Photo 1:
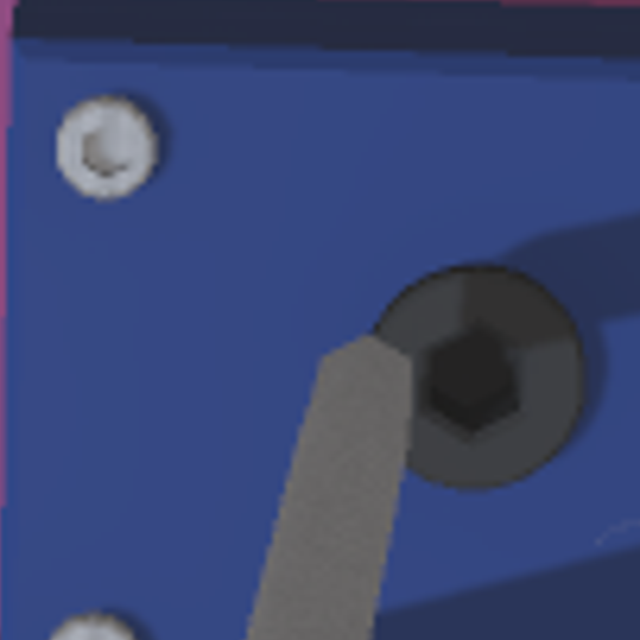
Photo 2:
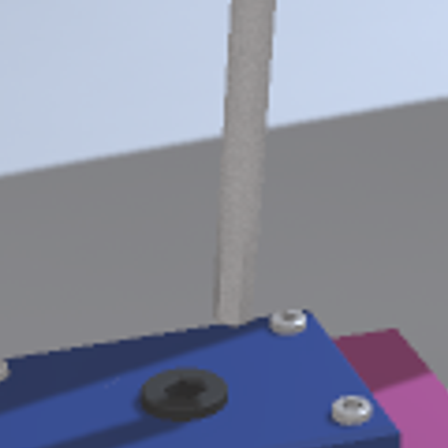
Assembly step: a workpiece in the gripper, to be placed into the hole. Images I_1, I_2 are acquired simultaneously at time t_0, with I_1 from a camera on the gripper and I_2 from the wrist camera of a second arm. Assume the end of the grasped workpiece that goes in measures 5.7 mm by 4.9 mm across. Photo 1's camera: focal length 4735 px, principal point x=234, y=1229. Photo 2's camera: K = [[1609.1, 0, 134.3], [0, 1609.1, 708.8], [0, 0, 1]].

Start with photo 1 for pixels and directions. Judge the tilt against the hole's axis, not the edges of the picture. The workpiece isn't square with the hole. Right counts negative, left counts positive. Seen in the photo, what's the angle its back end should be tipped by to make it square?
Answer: -6.3°
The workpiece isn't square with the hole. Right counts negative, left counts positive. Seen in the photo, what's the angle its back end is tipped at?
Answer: 6.3°
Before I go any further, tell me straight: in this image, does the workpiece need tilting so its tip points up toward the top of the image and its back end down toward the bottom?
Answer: No
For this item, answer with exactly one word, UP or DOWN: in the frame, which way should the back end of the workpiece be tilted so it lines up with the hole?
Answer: UP
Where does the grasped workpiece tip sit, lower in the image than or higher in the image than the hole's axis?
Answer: Higher
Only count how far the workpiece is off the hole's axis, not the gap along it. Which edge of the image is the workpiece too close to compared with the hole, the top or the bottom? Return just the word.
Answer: top
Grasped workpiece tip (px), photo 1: x=367, y=382
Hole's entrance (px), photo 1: x=476, y=383
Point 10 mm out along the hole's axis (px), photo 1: x=488, y=428
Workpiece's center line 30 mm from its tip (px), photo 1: x=324, y=567
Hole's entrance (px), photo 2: x=183, y=387
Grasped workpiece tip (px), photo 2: x=231, y=320
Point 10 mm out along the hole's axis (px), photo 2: x=180, y=323
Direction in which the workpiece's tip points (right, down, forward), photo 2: [-0.03, 0.82, 0.57]
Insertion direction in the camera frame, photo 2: [0.06, 0.77, 0.63]
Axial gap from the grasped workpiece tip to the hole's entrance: 10.4 mm
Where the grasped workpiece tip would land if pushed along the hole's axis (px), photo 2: x=233, y=387
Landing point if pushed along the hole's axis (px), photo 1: x=359, y=337
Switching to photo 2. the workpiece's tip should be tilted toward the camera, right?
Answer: no
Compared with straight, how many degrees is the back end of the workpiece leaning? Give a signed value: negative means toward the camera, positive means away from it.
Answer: +4.8°
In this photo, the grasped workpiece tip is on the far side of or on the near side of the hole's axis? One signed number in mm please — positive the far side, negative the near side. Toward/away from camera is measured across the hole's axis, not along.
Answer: -0.7
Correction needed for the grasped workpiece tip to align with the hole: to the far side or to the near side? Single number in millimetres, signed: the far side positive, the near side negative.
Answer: 0.7
